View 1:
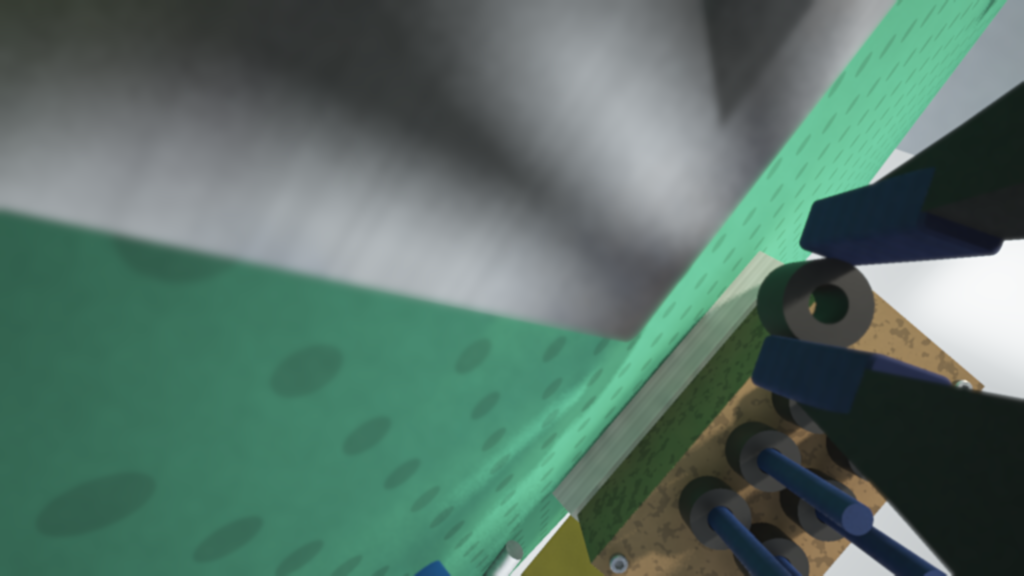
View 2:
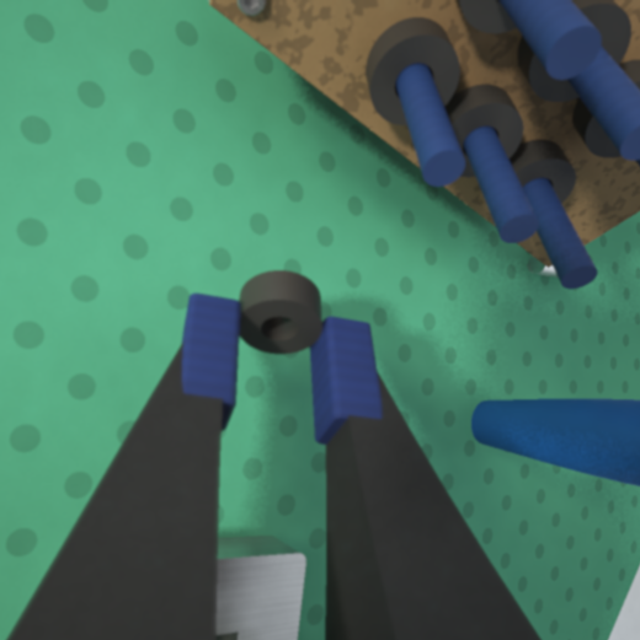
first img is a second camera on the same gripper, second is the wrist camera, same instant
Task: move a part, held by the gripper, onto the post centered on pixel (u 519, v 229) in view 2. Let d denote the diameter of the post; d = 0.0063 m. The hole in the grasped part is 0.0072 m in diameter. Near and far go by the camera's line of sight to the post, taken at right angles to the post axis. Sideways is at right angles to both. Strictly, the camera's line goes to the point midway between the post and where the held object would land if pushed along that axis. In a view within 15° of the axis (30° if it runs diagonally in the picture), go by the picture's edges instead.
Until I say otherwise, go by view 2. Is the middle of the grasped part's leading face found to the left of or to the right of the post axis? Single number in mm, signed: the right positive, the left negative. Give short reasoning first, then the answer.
Leading end at (280, 298), post at (519, 229)
Gap along the axis ≈ 1.3 mm
Pushed straight on, it lands at (280, 294)
Its miss has a component of 245.9 px to the left
Scale that way ≈ 5.52 px/mm
Offset = 245.9 / 5.52 = 44.5 mm
So: -44.5
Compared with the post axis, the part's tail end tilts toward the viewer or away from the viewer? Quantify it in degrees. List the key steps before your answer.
If it were straight, the part would be seen about 48° from end-on
It's seen about 47° from end-on
Its tail end leans 48 - 47 = 1° toward the viewer, so its leading end points away from the viewer
So: toward, 1°
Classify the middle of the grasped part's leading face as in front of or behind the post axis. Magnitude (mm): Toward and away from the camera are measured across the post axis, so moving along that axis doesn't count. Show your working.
View 2: leading end at (280, 298), post at (519, 229)
View 1: leading end at (797, 303), post at (857, 519)
Let g be the gap along the axis, d the offset away from view 2's camera, and s the offset to the right in view 2
s ≈ -44.5 mm
In view 2 it looks -7.3 mm out along the axis: 0.72 g + 0.66 d + 0.21 s = -7.3
In view 1 it looks -23.1 mm out along the axis: 0.72 g - 0.47 d + 0.52 s = -23.1
Solving: g = 1.2 mm, d = 1.8 mm
So: behind, 1.8 mm
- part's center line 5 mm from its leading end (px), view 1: (816, 304)
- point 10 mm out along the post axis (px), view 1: (907, 552)
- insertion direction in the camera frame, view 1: [0.00, 0.00, 1.00]
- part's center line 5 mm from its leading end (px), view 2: (279, 317)
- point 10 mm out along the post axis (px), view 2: (537, 270)
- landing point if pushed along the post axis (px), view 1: (792, 303)
